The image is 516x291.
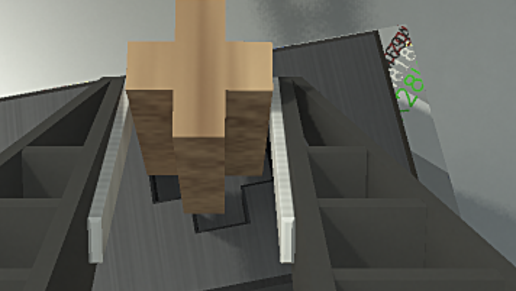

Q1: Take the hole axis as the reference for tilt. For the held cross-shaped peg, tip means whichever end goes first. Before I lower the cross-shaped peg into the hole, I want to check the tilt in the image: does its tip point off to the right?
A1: No
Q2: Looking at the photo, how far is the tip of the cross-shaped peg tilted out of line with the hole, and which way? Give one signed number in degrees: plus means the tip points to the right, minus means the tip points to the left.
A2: -1.6°
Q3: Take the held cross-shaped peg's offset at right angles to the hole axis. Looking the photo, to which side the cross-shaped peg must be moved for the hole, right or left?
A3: Right
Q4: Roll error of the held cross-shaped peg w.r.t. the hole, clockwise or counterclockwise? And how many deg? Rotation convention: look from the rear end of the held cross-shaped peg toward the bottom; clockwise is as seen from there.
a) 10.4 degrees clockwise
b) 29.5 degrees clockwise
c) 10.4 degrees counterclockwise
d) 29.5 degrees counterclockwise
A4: a
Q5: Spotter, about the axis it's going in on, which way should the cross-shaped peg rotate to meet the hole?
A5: Counterclockwise
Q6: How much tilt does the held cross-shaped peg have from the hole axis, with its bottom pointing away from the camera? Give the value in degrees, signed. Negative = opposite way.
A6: 2.0
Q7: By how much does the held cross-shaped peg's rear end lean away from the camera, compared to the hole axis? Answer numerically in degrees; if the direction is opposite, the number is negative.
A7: -2.0
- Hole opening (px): (211, 165)
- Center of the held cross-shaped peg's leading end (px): (204, 155)
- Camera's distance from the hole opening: 17.9 cm
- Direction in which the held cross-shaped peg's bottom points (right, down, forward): [-0.01, 0.46, 0.89]
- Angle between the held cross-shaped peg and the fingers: 39.8 degrees
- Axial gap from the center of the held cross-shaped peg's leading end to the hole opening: 4.9 mm
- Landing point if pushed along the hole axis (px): (206, 164)
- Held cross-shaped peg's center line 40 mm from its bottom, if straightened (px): (189, 62)
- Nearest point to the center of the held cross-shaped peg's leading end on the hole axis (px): (210, 156)
